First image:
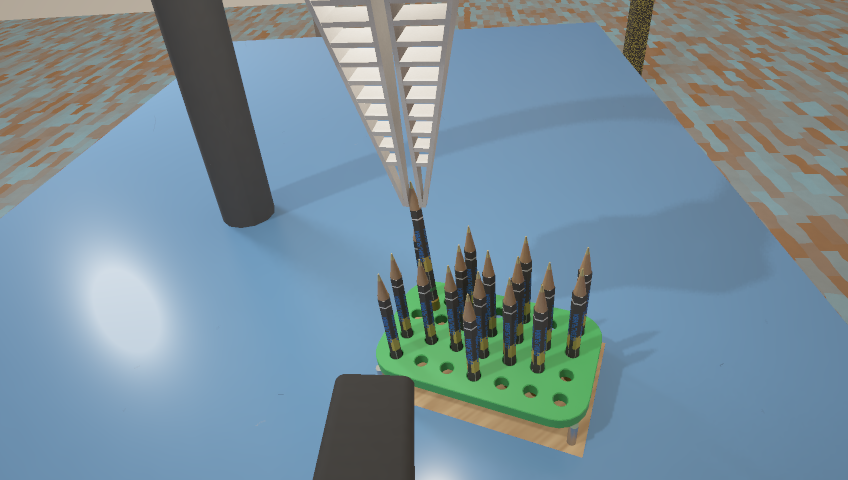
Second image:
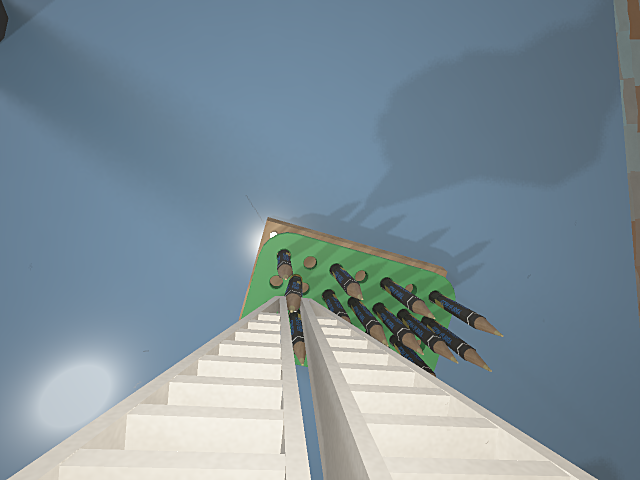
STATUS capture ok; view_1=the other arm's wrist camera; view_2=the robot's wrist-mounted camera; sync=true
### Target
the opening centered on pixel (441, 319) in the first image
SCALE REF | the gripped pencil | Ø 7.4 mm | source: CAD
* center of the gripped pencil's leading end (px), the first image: (434, 308)
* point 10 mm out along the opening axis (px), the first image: (439, 308)
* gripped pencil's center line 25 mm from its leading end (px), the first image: (428, 277)
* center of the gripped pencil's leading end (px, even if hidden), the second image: (296, 280)
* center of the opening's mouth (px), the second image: (302, 289)
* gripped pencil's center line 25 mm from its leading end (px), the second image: (295, 285)
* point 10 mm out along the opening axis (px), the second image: (304, 293)
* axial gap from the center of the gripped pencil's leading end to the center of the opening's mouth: 3.4 mm
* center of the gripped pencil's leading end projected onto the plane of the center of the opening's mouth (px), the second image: (295, 278)
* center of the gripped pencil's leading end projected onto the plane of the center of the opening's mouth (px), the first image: (435, 311)

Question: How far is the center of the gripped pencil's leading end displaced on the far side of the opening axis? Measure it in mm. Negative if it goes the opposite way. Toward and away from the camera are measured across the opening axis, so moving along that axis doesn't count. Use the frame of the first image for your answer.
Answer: +7.1

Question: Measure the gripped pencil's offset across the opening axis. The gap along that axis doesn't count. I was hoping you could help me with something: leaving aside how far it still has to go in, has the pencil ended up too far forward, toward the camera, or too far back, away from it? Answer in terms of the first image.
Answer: back

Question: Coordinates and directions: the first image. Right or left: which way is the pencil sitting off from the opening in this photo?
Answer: left

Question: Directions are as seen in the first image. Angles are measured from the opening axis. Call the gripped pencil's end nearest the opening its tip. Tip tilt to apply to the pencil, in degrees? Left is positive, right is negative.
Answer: +2.3°

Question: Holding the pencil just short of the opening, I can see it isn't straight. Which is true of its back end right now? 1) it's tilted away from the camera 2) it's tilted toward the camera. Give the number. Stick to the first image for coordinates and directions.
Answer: 1

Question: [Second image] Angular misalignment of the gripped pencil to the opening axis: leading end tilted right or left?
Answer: right
